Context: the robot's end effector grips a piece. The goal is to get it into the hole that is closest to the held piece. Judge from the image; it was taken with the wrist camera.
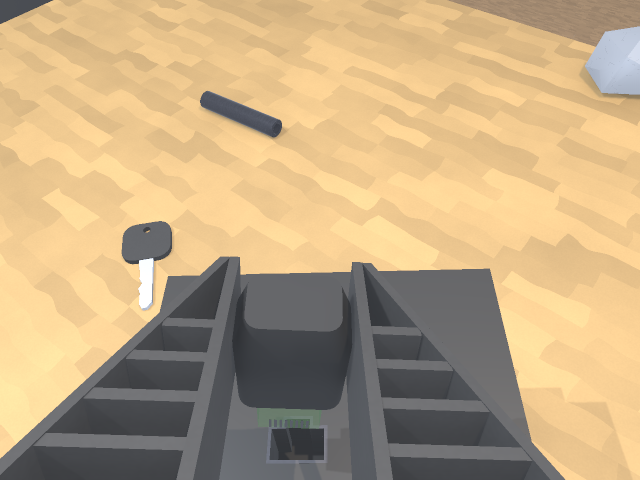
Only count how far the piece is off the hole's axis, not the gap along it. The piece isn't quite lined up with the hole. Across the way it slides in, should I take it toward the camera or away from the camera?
away
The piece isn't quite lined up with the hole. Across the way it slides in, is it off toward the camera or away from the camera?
toward
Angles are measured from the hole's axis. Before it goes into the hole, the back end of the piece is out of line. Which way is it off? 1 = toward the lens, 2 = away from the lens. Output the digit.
1
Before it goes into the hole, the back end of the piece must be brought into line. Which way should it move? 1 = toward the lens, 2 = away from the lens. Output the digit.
2
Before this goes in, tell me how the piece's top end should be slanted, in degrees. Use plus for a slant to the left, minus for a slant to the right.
+6°
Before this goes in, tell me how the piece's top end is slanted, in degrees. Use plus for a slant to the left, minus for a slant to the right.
-6°
